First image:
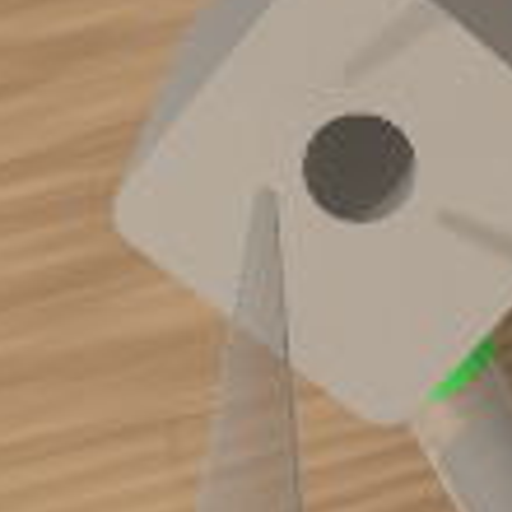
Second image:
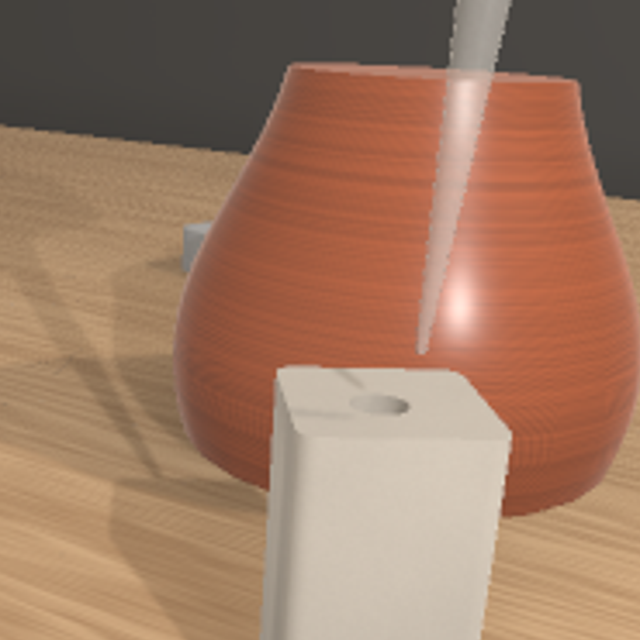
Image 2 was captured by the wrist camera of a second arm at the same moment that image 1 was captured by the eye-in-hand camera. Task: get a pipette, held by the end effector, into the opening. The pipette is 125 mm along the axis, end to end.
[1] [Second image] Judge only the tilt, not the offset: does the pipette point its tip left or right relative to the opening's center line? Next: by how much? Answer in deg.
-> Left, 4°

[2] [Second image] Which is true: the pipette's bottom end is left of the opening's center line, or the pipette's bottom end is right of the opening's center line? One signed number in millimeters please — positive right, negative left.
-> 4.8

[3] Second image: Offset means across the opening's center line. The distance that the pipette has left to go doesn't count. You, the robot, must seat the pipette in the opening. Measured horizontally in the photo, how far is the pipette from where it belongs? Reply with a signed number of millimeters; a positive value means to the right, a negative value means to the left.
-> +4.8 mm

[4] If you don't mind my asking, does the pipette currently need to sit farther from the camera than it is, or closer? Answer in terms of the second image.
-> farther

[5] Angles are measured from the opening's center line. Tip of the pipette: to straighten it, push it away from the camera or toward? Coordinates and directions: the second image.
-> Away
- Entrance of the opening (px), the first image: (359,168)
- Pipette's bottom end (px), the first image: (265,195)
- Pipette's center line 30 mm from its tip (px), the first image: (254,428)
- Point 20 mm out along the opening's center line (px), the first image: (356,257)
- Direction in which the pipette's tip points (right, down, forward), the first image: [-0.05, -0.55, 0.83]
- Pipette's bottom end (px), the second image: (420,352)
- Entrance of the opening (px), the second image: (379,404)
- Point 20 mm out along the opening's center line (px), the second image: (393,267)
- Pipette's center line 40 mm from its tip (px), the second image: (476,41)
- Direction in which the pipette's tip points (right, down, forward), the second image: [-0.13, 0.96, 0.25]
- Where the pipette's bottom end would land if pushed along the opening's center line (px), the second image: (412,418)
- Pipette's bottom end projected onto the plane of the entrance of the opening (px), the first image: (272,156)

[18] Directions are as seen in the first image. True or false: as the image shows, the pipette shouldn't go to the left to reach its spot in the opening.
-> True

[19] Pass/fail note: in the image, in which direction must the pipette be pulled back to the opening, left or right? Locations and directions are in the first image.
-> Right
